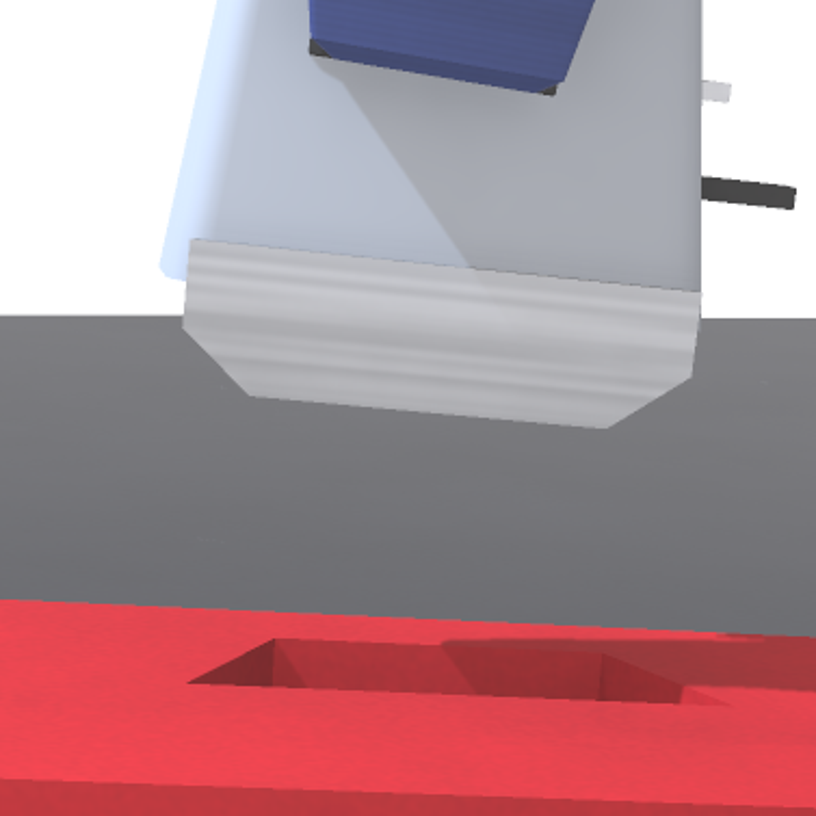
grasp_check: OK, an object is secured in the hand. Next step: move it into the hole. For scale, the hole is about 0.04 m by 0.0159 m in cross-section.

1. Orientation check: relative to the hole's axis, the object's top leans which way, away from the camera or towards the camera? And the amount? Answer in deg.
0°
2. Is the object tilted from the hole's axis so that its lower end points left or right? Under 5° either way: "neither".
neither
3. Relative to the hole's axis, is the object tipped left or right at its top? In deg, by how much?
Right, 2°
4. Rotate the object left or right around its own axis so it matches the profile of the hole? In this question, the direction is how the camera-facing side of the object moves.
Left
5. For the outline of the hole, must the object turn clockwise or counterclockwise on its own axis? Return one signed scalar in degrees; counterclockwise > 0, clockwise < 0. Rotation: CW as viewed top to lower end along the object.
-3
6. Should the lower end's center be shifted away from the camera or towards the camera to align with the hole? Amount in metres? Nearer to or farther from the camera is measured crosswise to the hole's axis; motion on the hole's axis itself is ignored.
Away, 0.001 m
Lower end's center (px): (419, 402)
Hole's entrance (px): (452, 669)
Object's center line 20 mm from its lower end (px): (450, 122)
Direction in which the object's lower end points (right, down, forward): [-0.12, 0.96, 0.25]
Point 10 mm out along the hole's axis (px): (461, 537)
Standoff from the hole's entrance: 0.020 m
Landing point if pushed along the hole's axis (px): (401, 668)
